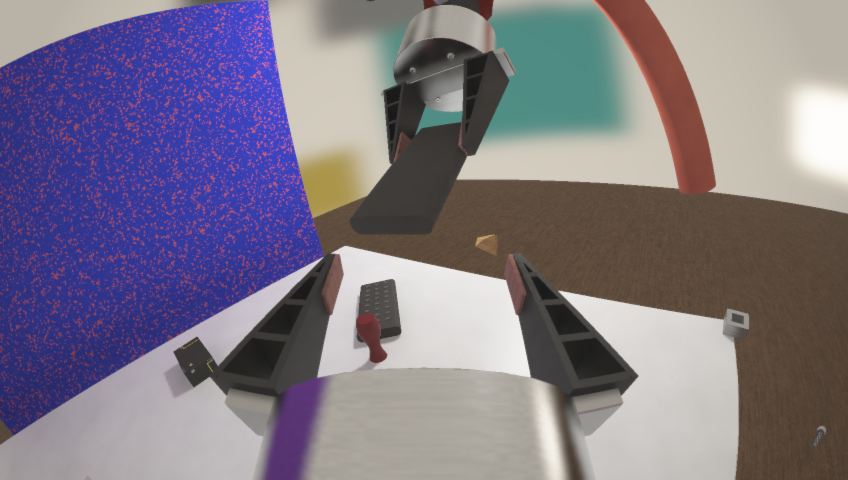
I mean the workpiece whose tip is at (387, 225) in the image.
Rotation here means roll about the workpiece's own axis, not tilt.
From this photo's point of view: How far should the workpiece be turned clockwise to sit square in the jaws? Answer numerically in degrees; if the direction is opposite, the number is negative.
-8

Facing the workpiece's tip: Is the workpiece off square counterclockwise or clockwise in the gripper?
Clockwise

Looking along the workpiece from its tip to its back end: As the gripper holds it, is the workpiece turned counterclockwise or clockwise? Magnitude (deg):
Clockwise, 8°

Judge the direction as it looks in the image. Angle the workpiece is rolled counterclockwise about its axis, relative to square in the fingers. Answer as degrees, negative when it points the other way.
-8
